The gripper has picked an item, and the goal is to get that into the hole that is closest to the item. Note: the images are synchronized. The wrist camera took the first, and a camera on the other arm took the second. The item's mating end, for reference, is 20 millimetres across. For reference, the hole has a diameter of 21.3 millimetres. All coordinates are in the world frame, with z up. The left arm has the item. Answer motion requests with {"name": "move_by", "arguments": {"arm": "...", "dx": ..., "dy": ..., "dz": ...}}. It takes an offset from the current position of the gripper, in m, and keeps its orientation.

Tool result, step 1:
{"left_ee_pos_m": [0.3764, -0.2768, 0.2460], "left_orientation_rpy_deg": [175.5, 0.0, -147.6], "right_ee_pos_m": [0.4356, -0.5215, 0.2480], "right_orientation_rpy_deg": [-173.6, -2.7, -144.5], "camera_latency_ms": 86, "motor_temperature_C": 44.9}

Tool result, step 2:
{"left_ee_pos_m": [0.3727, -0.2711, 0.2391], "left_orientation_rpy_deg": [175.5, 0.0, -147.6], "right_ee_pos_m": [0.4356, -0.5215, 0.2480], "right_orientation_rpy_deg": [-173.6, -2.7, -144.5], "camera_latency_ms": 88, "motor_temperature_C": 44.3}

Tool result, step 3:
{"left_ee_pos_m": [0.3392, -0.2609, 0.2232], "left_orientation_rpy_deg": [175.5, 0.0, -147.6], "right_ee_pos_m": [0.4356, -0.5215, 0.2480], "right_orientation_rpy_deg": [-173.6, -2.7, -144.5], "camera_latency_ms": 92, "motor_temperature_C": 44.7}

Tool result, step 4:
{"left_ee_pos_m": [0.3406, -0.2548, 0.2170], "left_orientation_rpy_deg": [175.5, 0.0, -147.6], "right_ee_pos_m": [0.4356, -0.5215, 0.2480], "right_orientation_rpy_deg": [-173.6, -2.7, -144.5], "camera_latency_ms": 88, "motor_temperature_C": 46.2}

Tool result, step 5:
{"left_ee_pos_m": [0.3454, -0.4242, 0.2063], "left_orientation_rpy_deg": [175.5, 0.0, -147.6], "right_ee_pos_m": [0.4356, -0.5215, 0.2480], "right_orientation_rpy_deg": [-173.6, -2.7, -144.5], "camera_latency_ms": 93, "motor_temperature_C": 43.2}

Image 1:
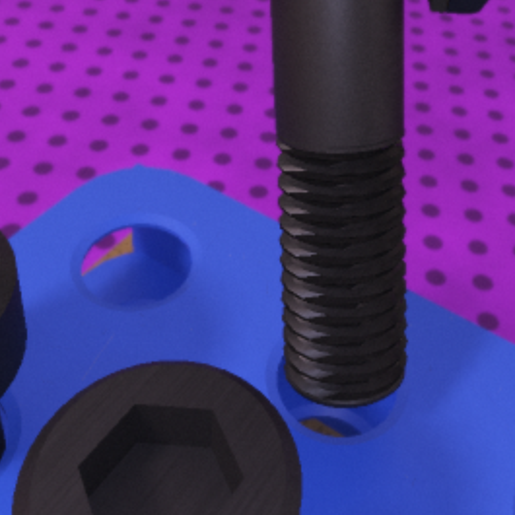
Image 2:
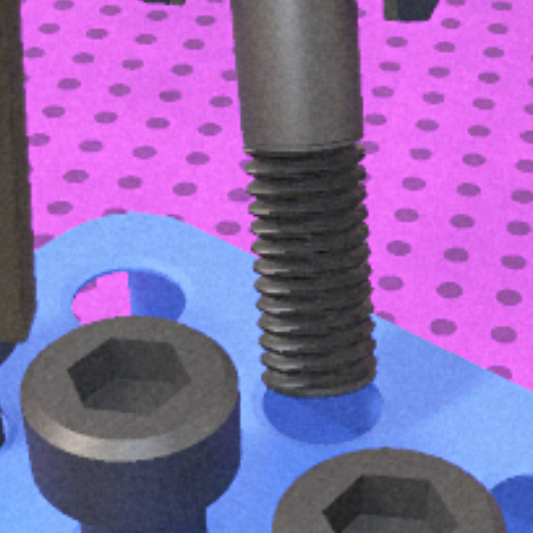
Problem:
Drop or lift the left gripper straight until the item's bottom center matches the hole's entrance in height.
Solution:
{"name": "move_by", "arguments": {"arm": "left", "dx": 0.0000, "dy": 0.0000, "dz": -0.0099}}
